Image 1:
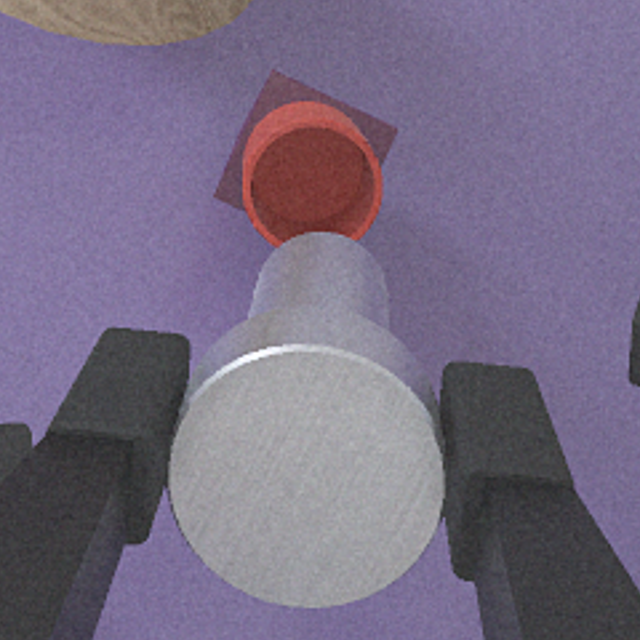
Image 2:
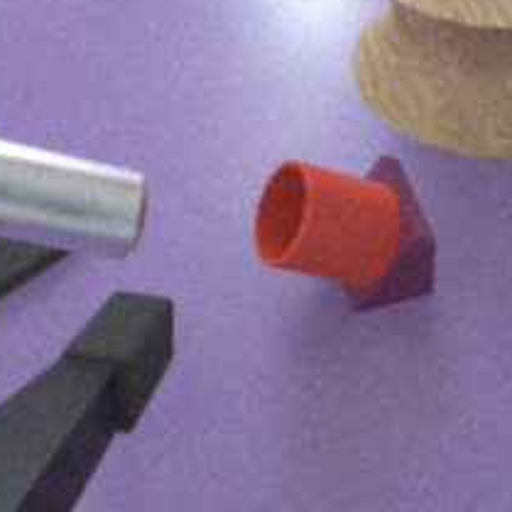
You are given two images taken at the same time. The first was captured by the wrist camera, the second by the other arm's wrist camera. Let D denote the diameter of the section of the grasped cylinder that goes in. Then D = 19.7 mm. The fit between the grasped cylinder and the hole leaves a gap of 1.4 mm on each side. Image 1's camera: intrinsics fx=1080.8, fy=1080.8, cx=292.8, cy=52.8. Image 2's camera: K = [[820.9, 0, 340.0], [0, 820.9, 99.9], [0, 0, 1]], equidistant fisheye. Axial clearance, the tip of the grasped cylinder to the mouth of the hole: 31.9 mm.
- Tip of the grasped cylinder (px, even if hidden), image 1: [322, 290]
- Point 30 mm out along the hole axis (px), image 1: [324, 228]
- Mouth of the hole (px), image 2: [279, 212]
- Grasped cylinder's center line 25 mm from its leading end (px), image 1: [315, 360]
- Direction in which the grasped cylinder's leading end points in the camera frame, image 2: [0.89, 0.23, 0.40]
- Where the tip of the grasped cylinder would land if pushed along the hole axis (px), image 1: [310, 238]
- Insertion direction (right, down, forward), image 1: [-0.04, -0.08, 1.00]
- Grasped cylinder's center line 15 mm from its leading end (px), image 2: [69, 203]
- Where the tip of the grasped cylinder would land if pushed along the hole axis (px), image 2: [265, 247]

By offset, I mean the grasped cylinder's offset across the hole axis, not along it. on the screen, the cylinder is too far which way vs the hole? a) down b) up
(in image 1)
a

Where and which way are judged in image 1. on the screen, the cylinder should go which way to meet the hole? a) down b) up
b
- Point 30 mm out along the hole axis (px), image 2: [159, 181]
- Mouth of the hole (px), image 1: [313, 188]

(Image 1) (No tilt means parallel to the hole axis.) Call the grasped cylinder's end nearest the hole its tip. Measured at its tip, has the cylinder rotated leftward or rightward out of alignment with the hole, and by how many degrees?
Rightward, 5.5°

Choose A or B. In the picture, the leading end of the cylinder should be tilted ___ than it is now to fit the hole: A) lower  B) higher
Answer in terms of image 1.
A
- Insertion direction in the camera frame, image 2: [0.82, 0.28, 0.49]
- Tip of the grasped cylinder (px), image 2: [137, 217]

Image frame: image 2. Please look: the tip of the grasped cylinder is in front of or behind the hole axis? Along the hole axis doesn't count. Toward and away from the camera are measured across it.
Behind

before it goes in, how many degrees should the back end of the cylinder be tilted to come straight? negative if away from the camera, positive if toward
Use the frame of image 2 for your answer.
+6.4°

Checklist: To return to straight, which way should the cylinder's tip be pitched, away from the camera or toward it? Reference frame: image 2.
The tip should be pitched 6.4° away from the camera.
